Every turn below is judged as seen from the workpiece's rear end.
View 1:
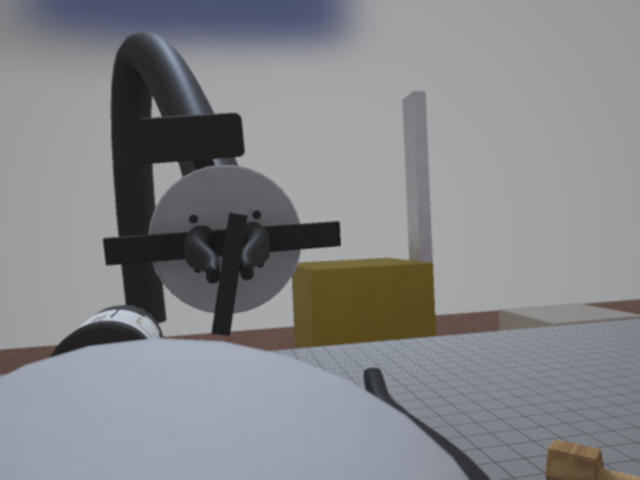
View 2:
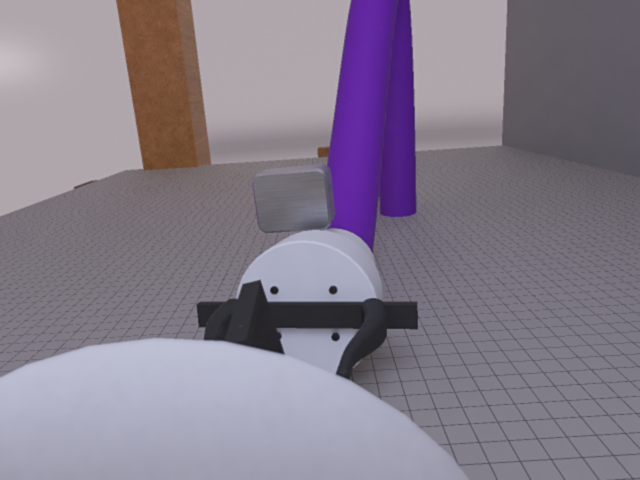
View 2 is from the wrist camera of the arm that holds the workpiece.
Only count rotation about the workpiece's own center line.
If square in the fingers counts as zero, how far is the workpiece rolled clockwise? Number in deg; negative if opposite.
-13
